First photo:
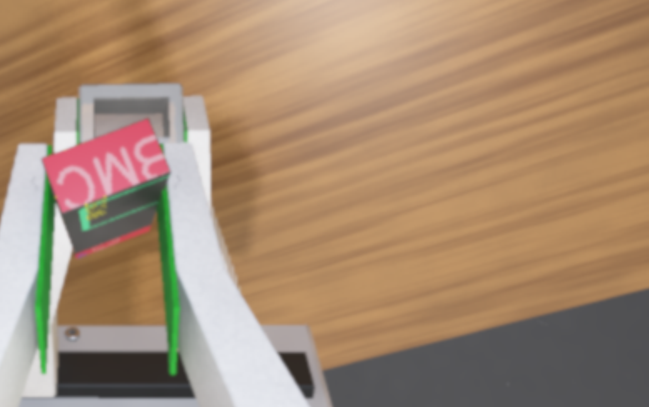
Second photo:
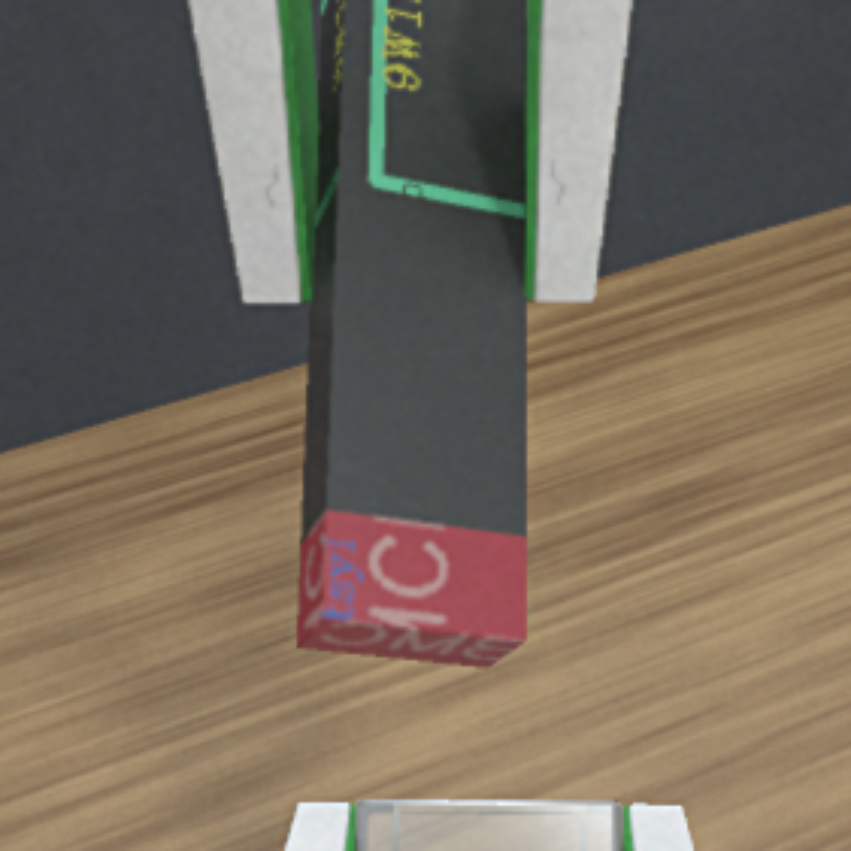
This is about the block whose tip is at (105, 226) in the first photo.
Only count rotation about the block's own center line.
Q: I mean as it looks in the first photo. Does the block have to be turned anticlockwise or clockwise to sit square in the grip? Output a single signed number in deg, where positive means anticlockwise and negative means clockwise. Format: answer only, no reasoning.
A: -21
